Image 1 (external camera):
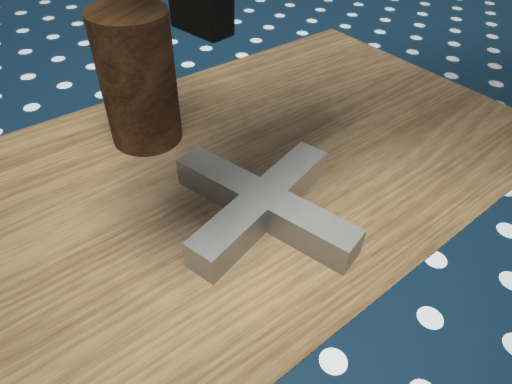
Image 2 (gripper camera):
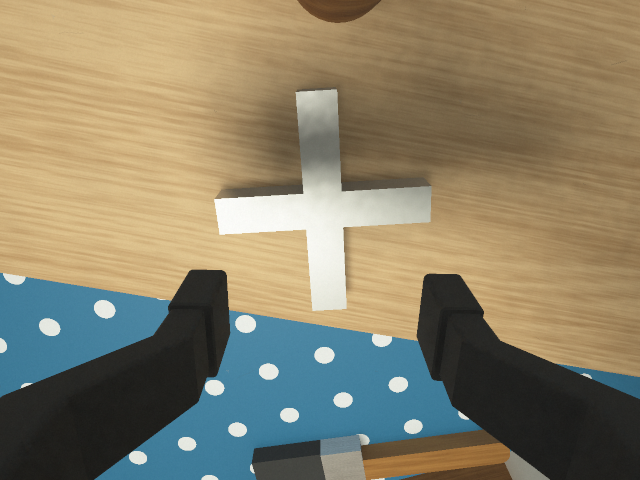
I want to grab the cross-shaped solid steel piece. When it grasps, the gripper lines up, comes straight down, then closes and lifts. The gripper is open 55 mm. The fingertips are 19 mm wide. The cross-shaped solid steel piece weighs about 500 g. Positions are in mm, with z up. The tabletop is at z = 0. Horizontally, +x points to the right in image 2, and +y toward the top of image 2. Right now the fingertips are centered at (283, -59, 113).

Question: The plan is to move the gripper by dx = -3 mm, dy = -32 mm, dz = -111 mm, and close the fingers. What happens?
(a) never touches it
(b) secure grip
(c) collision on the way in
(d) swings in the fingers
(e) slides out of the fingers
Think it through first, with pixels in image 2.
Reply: Open fingertips: (264, 252) and (365, 254)
Their height above the table: 3 mm
Way in: clear.
The fingers overlap it by 15 mm from their tips.
Width at the pads: 18 mm
Once gripped, the pads press on it head-on.
Weight: about 500 g
Center of mass: (323, 205), 30 mm horizontally from the middle of where it's gripped
The pads can hold that.
Answer: b

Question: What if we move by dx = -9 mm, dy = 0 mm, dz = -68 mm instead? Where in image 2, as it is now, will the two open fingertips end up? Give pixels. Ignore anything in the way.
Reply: (235, 223) and (363, 226)
